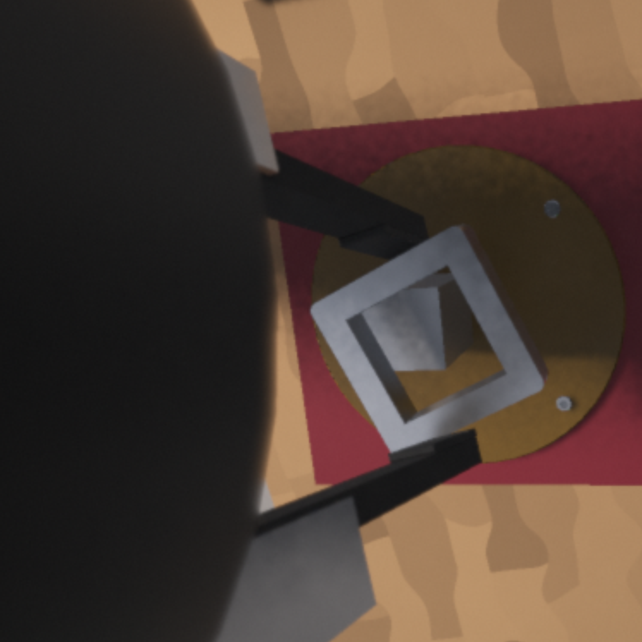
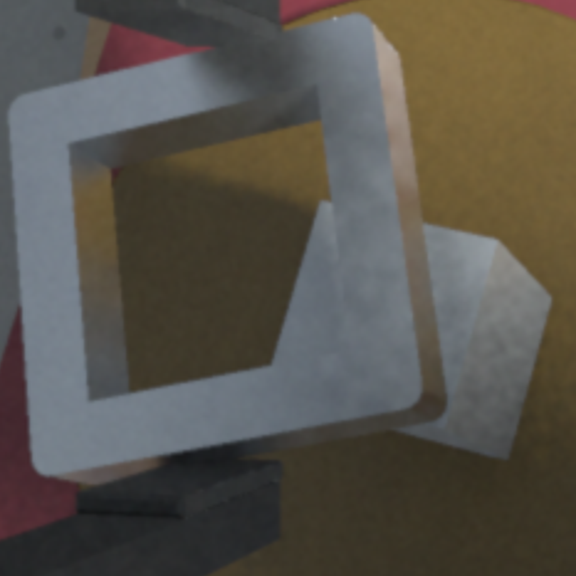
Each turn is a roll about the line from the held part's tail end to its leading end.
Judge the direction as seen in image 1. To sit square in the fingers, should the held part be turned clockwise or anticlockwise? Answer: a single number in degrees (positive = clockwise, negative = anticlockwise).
12
